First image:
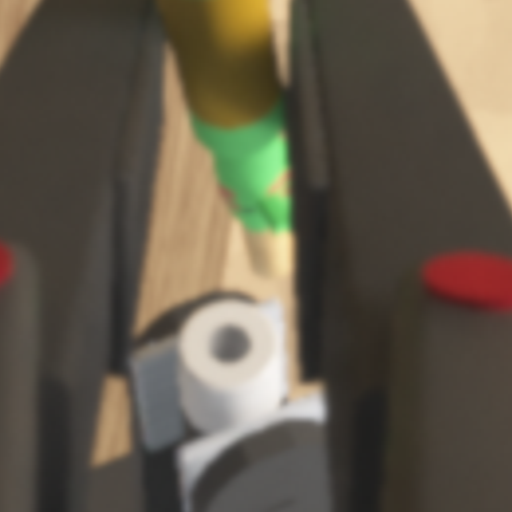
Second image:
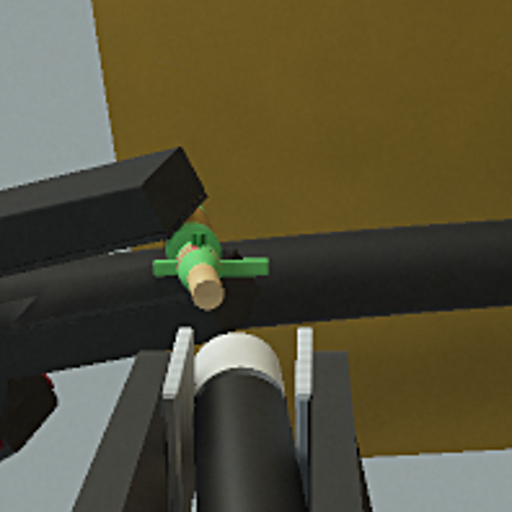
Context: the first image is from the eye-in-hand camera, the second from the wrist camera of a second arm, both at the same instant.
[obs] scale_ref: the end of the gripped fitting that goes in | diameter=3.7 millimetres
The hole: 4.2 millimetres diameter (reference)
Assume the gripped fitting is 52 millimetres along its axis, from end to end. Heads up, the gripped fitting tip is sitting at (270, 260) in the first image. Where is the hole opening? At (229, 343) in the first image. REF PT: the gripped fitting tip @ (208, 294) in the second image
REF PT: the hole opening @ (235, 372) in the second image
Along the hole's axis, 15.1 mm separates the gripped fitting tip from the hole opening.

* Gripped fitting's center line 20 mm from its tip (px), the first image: (244, 141)
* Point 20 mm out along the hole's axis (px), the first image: (225, 218)
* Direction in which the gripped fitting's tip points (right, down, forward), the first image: [0.10, 0.61, 0.79]
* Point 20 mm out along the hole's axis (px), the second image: (228, 302)
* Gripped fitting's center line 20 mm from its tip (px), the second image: (196, 260)
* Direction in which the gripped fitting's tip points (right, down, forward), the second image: [0.17, 0.26, -0.95]
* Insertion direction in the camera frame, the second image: [0.11, 0.40, -0.91]
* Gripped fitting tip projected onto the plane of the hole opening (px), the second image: (211, 346)
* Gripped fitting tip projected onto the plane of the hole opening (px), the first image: (270, 353)
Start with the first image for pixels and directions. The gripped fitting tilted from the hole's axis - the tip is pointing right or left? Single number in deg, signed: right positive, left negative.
6
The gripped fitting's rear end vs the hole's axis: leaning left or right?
Left
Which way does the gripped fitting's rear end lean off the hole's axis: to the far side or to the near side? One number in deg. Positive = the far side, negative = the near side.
-6
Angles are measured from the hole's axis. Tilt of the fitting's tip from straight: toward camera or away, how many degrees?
Away, 6°
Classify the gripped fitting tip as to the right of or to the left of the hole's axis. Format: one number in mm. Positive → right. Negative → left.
3.8
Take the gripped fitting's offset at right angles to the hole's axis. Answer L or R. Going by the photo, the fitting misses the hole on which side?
R
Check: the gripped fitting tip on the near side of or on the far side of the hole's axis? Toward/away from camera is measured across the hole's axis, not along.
Near side
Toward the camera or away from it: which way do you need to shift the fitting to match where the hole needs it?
Away
